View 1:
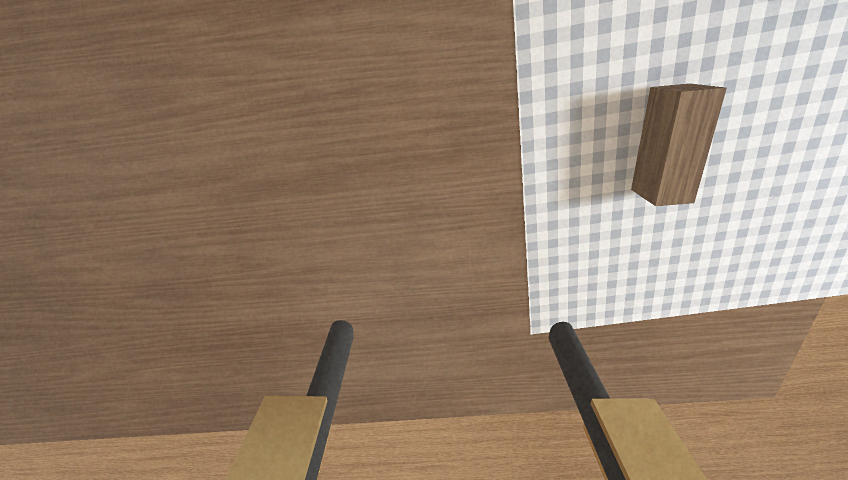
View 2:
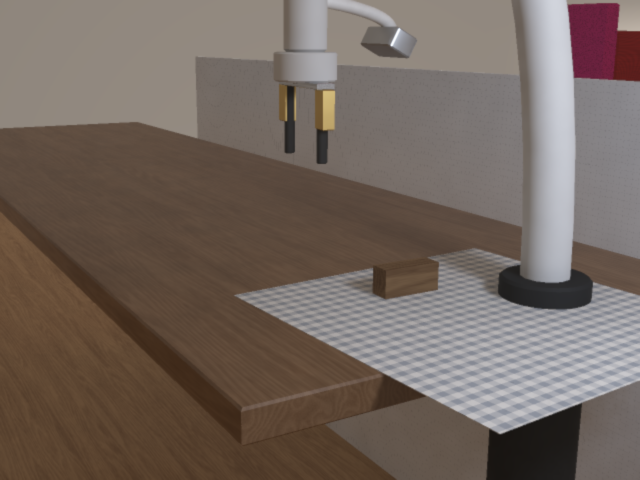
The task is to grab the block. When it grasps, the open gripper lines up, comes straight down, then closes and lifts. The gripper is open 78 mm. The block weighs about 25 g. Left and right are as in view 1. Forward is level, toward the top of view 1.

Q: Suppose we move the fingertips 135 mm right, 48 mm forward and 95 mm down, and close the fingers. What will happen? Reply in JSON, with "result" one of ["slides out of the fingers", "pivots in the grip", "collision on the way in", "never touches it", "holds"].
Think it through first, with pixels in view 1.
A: Open fingertips: (612, 152) and (749, 152)
Their height above the table: 24 mm
Way in: clear.
The fingers overlap it by 5 mm from their tips.
Width at the pads: 22 mm
Once gripped, the pads press on it about 5° from head-on.
Weight: about 25 g
Center of mass: (672, 145), 2 mm horizontally from the middle of where it's gripped
The pads can hold that.
Answer: {"result": "holds"}

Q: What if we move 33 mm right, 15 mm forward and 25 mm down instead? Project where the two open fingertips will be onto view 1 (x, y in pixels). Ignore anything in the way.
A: (434, 264) and (610, 265)

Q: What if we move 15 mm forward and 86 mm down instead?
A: (377, 212) and (508, 212)

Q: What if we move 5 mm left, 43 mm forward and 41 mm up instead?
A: (286, 309) and (607, 311)
